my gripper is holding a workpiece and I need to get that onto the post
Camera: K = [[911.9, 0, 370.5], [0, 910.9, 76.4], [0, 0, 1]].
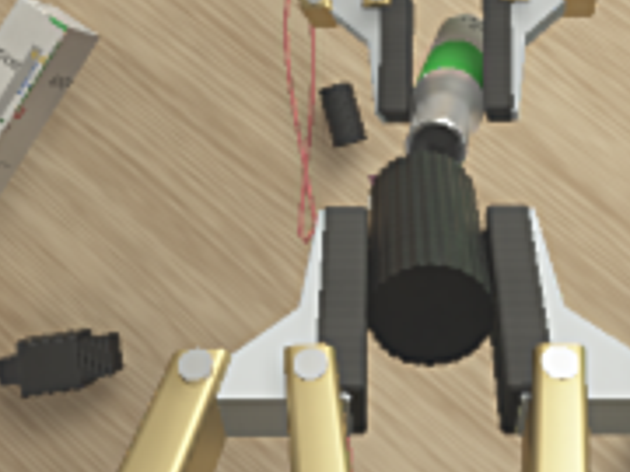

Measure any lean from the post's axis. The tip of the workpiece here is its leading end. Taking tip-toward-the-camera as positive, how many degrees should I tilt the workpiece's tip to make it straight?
-8 degrees

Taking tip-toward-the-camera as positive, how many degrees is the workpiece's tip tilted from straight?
8 degrees

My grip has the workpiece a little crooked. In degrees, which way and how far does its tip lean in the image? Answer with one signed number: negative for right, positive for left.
10°

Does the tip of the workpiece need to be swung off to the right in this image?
Yes.

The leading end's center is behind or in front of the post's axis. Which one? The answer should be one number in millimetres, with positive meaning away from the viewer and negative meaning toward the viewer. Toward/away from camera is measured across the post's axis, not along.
0.1

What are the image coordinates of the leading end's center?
[422, 197]

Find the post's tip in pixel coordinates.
[435, 148]

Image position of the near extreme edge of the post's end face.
[443, 119]

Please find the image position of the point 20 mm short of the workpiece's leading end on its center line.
[427, 266]

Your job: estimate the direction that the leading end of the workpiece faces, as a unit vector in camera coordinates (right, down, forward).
[0.01, -0.42, 0.91]

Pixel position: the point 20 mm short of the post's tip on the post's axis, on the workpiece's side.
[425, 185]

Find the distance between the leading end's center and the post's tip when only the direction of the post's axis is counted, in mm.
25.2

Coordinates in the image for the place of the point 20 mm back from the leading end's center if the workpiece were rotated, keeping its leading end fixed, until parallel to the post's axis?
[408, 246]

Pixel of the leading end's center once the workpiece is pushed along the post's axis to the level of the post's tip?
[435, 149]

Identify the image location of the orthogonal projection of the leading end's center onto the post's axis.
[422, 196]
